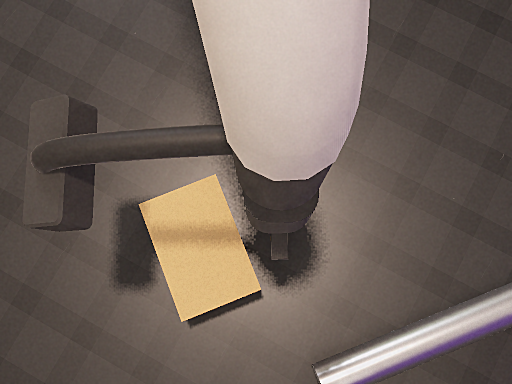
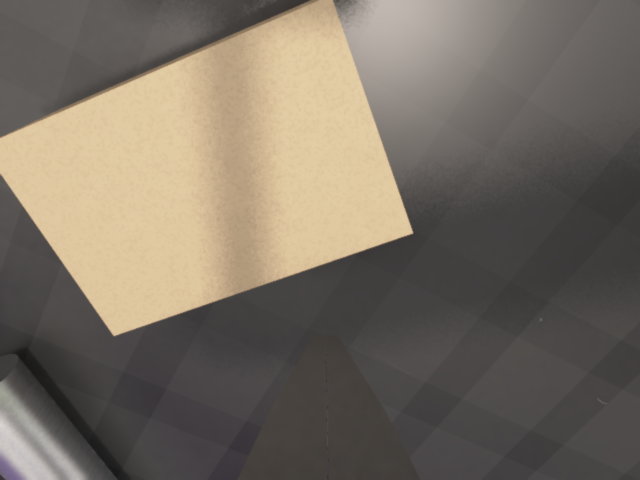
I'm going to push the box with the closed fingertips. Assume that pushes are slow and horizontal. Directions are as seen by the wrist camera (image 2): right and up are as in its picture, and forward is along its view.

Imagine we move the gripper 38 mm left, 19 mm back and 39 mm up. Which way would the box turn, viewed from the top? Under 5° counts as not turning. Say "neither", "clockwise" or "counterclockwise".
clockwise
